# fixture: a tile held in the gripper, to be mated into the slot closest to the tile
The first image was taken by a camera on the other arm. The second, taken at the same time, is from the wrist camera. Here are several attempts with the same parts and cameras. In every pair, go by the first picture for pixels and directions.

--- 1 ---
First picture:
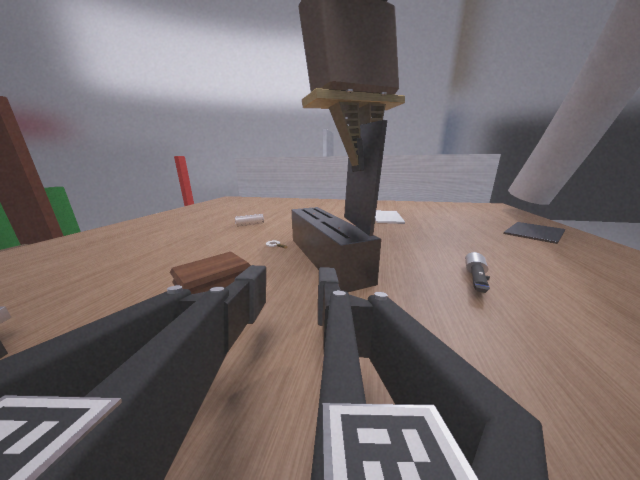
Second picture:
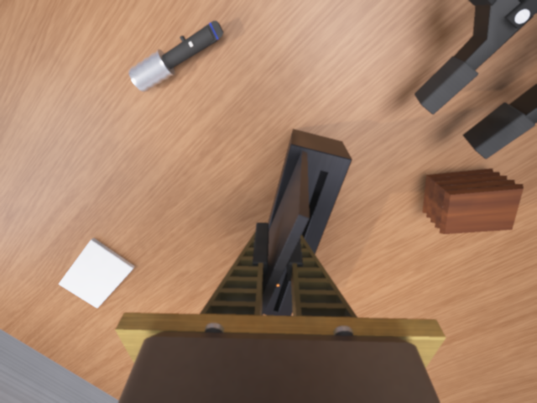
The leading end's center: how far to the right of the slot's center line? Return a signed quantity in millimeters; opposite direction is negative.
20.4

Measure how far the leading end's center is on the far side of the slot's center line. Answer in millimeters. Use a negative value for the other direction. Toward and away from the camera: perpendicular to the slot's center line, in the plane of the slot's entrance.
-0.5
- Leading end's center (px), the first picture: [356, 225]

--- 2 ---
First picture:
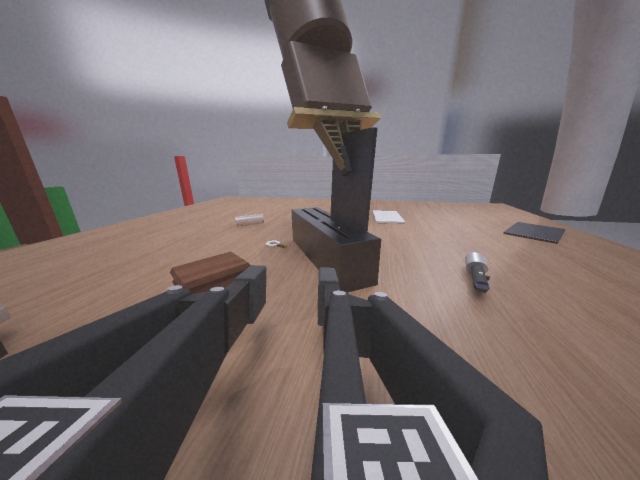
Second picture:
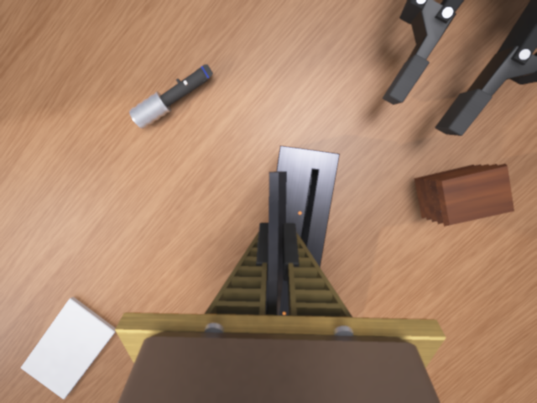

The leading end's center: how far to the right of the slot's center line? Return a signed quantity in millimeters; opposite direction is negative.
12.0

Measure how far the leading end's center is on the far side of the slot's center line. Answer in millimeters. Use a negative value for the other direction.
9.6
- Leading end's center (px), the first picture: [346, 225]

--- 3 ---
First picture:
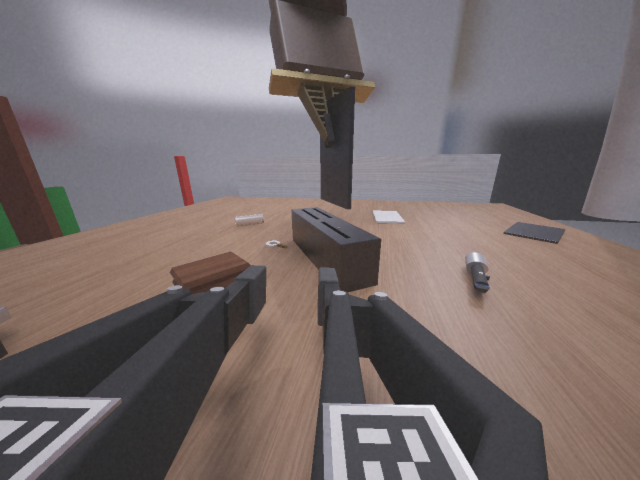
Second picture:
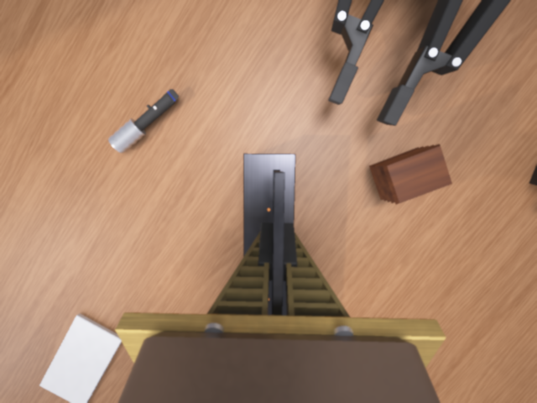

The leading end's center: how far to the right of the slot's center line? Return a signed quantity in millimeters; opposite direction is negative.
0.0

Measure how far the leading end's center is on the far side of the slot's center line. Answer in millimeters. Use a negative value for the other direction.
0.0
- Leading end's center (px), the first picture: [334, 203]

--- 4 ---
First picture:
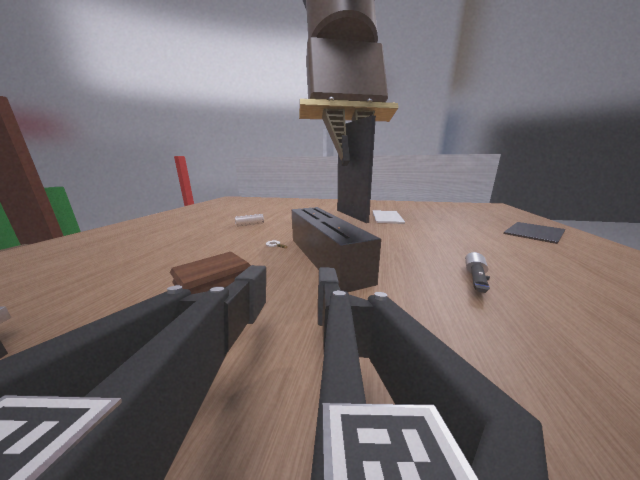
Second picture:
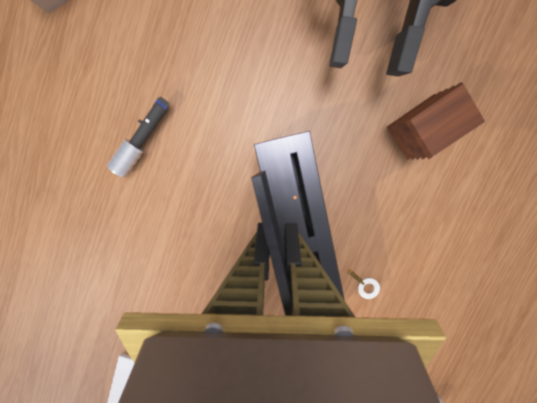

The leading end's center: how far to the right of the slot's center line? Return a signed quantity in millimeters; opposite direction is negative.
16.0

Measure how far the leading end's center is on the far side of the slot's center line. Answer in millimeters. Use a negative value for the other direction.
15.2
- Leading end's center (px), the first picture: [351, 216]

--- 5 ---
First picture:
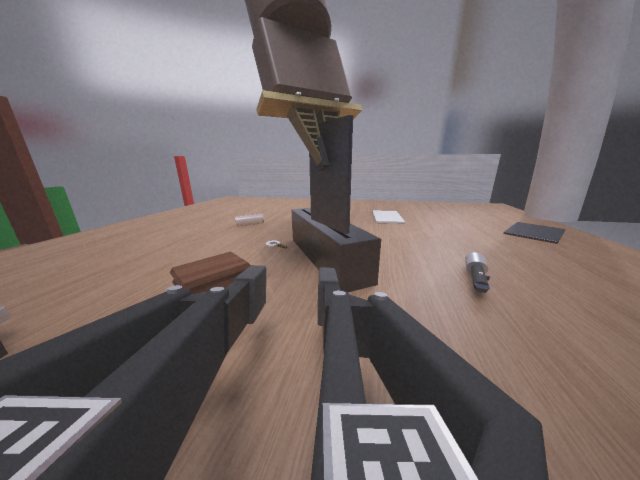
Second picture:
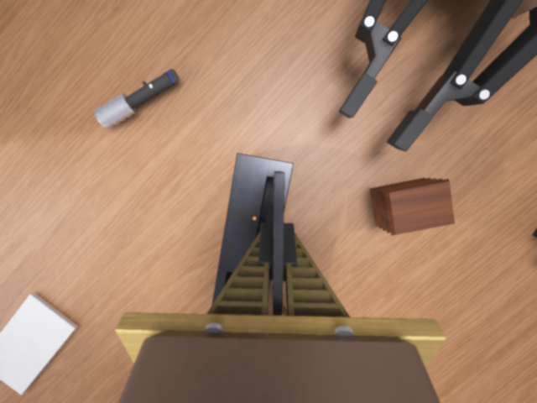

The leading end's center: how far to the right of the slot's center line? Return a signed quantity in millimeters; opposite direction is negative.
-5.2

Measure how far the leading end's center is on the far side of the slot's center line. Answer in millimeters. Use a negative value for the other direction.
-8.3
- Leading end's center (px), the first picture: [328, 225]
